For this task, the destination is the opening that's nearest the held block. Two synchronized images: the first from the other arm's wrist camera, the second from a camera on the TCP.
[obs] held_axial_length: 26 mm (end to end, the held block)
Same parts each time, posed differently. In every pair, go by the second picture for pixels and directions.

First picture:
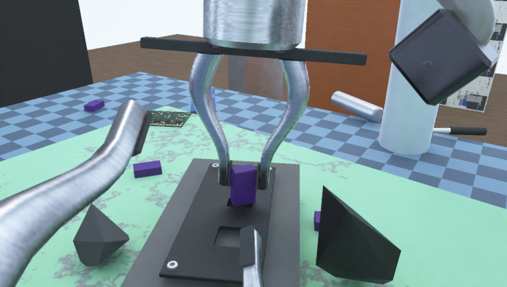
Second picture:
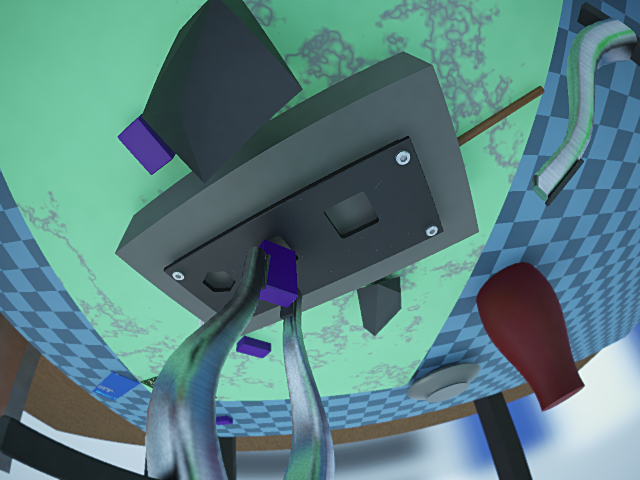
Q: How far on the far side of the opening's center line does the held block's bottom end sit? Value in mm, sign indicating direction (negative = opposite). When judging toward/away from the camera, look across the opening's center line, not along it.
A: -0.9
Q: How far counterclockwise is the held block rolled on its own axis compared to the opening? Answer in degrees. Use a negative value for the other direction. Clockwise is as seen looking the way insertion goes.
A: 29.2
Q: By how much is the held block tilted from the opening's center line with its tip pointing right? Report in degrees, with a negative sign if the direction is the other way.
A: 1.2
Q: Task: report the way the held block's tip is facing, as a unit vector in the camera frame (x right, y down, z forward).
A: [-0.09, -0.63, 0.77]

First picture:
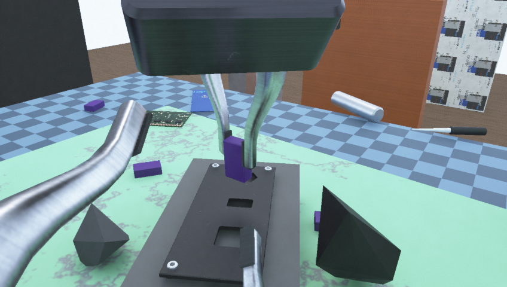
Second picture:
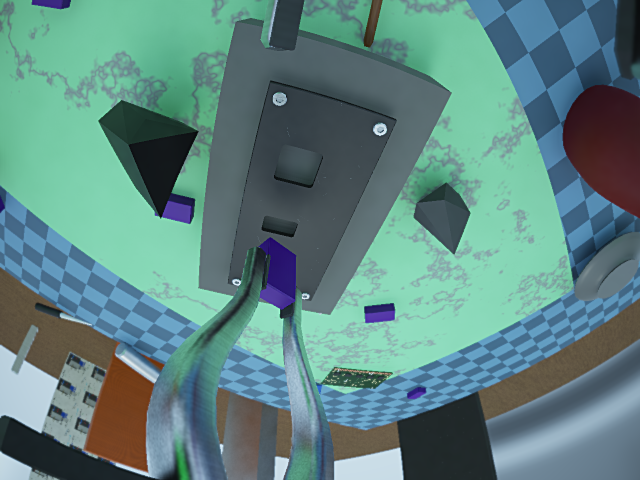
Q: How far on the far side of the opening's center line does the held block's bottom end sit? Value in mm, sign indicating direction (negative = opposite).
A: -6.1
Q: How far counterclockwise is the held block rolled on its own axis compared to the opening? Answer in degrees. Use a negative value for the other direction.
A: -29.0
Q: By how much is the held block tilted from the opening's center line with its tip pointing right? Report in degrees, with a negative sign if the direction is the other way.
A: -1.8
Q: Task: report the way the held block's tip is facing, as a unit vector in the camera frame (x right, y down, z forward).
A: [-0.04, -0.65, 0.76]

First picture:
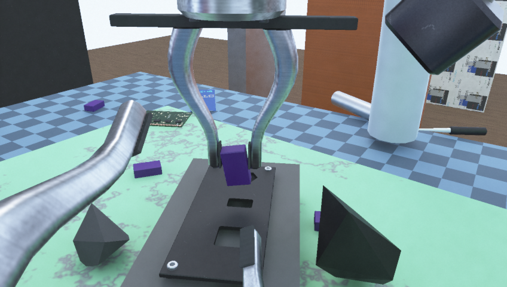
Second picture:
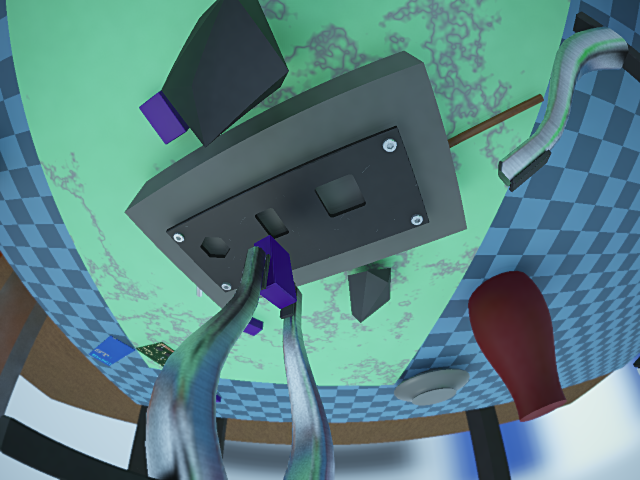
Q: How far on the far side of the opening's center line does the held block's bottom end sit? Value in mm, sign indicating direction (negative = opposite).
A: -1.4
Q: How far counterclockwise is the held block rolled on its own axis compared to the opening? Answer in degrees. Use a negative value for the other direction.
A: 2.8
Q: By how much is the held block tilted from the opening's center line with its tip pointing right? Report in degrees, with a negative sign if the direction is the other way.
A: -10.6
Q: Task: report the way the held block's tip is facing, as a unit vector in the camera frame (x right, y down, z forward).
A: [-0.18, -0.70, 0.69]
